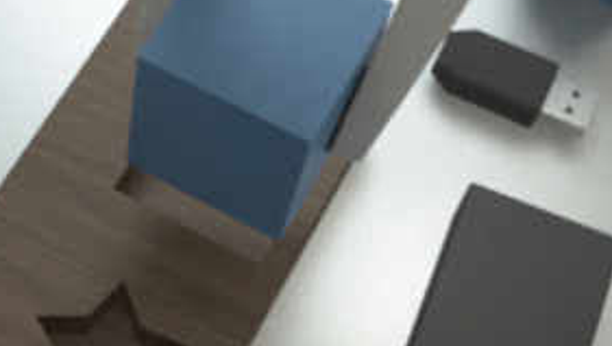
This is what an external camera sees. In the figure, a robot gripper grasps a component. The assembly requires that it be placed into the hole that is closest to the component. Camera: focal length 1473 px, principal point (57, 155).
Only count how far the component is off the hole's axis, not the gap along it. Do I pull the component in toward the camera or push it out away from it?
Push it out away from the camera, 5 mm.

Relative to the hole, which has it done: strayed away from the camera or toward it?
toward

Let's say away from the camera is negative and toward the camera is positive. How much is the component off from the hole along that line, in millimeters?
+5 mm

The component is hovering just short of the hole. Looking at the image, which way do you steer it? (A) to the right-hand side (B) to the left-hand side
B

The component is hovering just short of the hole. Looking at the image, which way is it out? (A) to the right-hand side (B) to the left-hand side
A

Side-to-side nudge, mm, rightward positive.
-3 mm
